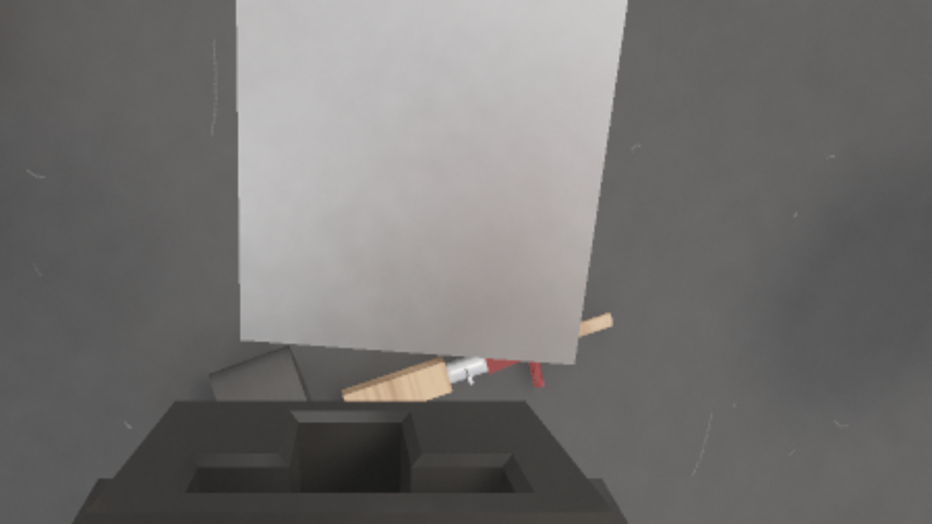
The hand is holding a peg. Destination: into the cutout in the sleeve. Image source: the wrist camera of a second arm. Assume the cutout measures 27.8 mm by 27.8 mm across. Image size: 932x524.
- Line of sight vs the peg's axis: 78°
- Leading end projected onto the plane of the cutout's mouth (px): [414, 445]
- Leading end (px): [417, 317]
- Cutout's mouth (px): [350, 445]

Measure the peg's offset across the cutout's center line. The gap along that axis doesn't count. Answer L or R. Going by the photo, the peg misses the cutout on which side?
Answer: R

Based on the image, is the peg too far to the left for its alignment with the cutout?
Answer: No

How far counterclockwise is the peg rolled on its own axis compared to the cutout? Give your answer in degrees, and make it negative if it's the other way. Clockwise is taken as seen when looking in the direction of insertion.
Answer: -8
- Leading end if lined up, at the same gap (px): [350, 317]
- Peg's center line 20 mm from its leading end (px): [435, 68]

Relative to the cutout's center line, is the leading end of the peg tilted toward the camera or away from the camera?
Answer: Away

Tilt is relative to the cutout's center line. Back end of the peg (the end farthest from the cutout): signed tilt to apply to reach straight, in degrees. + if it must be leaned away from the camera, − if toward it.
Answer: 5°

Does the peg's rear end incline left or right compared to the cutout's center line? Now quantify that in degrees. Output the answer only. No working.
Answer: Right, 2°

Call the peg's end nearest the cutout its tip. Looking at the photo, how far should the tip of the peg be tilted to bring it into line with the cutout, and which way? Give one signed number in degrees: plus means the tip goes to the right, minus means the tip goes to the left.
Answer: 2°
